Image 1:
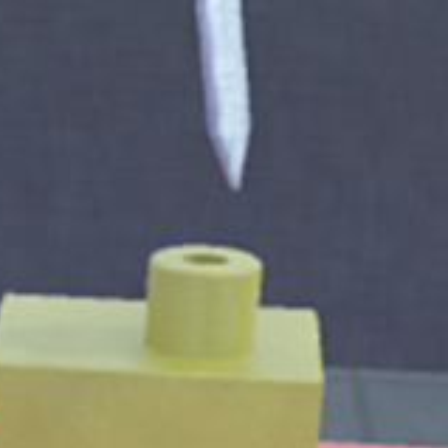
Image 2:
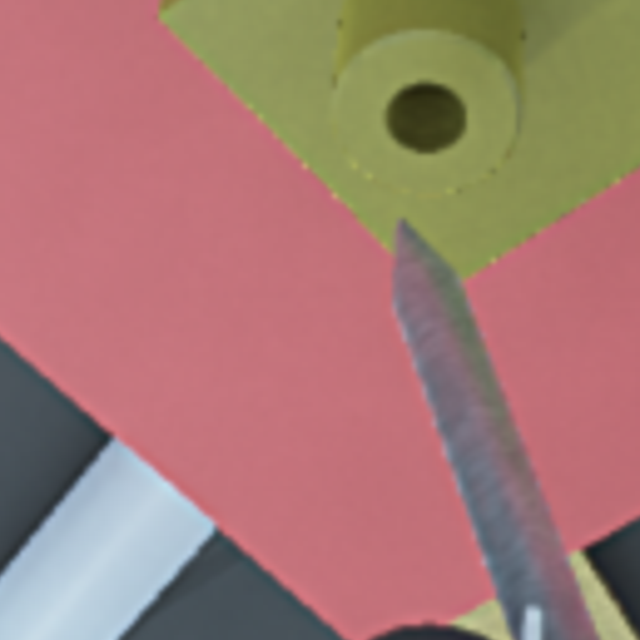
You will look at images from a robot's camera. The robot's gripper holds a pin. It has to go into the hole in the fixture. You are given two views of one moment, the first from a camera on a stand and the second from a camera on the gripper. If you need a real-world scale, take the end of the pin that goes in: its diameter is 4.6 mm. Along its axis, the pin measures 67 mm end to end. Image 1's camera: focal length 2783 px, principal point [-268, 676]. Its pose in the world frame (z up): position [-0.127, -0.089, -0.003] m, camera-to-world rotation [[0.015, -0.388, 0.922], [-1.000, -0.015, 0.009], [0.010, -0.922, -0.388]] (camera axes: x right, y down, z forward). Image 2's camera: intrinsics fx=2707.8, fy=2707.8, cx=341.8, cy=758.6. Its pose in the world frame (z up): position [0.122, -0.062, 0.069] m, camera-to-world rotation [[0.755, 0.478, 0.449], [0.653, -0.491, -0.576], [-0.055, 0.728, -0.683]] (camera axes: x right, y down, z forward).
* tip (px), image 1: [234, 189]
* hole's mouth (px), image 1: [205, 259]
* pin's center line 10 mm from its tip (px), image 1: [226, 99]
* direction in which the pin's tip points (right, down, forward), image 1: [0.12, 0.98, 0.14]
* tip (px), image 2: [401, 223]
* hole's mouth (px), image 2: [426, 118]
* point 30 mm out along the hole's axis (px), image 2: [408, 413]
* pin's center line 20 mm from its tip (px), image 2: [480, 436]
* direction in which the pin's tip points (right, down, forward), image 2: [-0.22, -0.75, 0.62]
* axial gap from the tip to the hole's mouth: 0.0080 m
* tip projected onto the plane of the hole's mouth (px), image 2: [406, 151]
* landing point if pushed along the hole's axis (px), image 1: [229, 258]
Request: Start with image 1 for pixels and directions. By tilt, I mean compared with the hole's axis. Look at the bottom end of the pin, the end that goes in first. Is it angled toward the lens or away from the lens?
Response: toward
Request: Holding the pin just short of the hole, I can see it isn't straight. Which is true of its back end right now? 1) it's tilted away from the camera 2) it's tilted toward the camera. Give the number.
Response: 1
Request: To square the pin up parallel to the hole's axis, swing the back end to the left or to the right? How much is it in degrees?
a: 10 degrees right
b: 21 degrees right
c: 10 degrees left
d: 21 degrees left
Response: a
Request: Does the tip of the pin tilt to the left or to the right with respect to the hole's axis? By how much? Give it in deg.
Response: 10 degrees right
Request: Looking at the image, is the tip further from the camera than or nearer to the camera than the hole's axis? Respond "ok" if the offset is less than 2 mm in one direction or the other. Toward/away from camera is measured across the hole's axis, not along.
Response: ok
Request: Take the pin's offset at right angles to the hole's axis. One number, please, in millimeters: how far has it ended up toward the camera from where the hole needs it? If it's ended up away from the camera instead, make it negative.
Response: -1.2 mm
